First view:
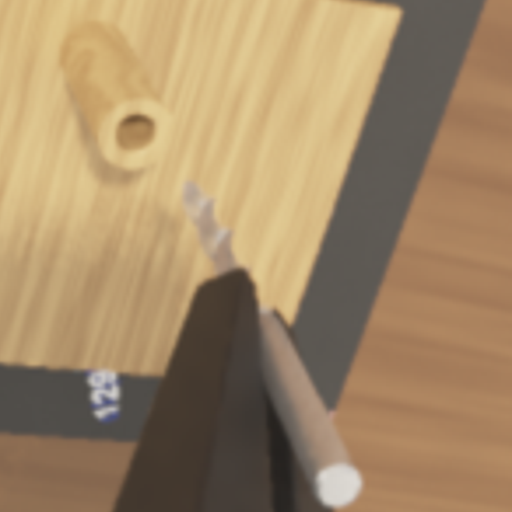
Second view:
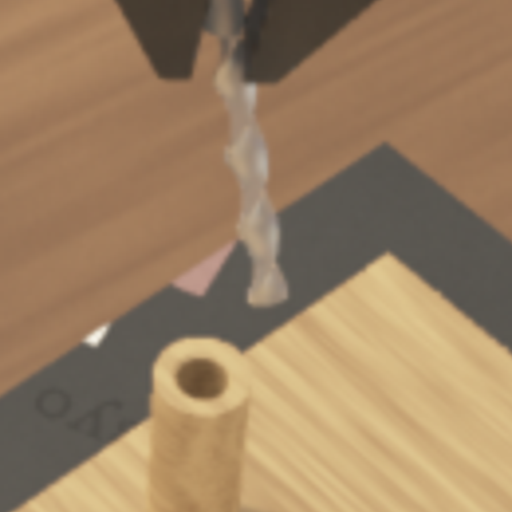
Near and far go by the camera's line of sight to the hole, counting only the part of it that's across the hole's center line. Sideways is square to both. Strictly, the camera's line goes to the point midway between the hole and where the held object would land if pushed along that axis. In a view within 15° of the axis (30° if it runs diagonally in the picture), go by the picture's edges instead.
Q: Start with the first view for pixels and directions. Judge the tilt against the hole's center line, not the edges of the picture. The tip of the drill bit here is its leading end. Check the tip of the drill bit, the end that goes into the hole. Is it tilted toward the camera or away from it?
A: Away from it
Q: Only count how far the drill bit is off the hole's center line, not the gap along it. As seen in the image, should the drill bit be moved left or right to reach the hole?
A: Left
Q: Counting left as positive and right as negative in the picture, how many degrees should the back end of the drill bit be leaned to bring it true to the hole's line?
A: -2°
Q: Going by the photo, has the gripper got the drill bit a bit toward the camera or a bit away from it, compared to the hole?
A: A bit away from the camera, 5 mm.
